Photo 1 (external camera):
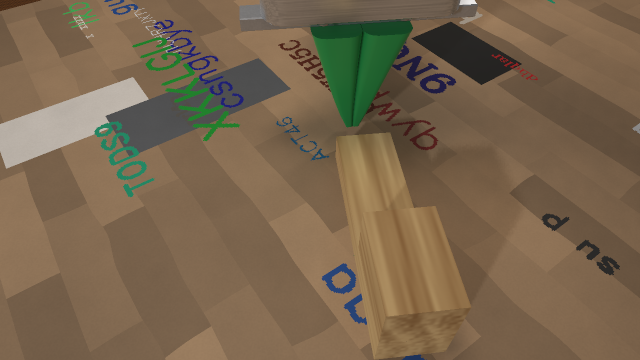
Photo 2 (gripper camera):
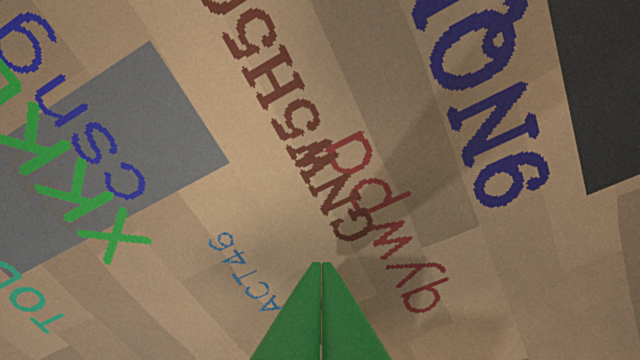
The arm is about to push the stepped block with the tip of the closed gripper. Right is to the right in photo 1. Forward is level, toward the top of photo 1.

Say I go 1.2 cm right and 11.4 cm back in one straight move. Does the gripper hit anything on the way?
Yes.
